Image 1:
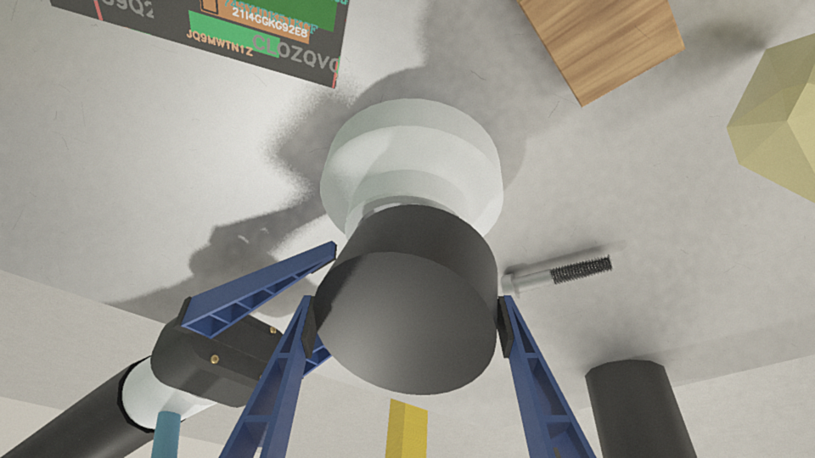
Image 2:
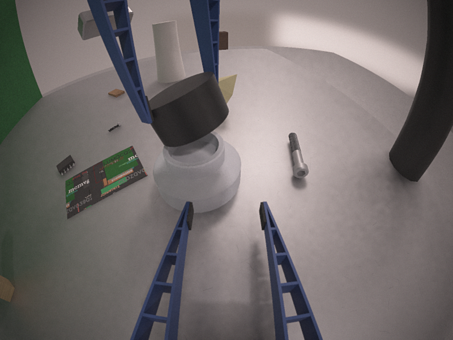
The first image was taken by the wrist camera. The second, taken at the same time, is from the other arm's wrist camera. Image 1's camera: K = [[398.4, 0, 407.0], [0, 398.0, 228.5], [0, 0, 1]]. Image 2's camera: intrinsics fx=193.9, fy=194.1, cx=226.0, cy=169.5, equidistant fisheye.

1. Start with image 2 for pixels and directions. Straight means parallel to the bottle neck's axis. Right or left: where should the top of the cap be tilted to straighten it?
right
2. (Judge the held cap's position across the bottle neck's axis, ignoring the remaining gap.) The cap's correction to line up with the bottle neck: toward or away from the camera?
Toward
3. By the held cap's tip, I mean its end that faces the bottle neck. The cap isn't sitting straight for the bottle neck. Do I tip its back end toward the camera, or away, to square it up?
Toward
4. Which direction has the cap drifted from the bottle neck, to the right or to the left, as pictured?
It has drifted to the right.
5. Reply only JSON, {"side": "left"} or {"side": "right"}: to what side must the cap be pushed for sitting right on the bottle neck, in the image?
{"side": "left"}
